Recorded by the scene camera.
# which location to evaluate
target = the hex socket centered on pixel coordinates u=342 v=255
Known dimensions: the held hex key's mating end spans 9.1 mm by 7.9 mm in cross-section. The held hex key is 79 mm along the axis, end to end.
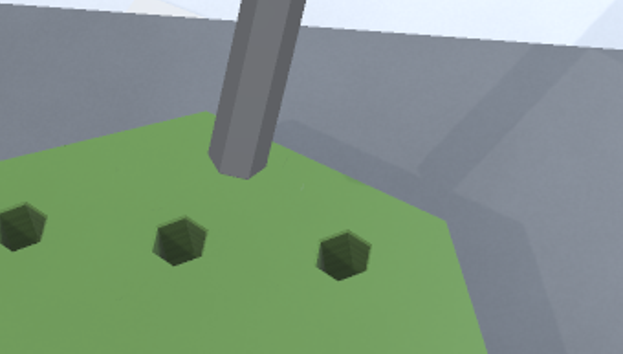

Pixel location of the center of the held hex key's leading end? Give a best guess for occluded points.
(236, 163)

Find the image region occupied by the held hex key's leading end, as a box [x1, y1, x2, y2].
[212, 147, 260, 178]

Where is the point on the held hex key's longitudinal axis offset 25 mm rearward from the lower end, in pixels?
(266, 32)

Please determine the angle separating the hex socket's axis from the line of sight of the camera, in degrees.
33°

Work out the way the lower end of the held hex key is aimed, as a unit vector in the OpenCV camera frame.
[-0.22, 0.72, 0.66]

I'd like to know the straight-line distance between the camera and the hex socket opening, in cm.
38.0 cm

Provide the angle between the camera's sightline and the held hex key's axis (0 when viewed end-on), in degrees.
52°

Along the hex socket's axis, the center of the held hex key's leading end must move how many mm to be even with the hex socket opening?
33 mm

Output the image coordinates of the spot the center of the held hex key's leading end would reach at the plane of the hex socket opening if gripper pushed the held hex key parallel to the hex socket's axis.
(261, 277)

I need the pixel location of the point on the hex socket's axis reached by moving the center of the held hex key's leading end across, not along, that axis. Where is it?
(323, 139)

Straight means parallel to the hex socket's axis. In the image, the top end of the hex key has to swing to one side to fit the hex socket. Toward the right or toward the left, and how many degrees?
Toward the left, 19°

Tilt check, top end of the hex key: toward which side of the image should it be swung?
Left

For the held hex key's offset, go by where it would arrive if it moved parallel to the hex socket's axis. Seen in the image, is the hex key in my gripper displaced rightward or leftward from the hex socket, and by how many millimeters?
Leftward, 14 mm

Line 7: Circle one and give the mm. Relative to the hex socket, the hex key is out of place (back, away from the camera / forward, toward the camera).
Forward, toward the camera, 1 mm

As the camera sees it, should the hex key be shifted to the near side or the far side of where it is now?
the far side

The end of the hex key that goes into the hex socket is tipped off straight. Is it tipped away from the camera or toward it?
toward

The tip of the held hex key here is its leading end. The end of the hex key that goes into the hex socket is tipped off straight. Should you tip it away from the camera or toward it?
away
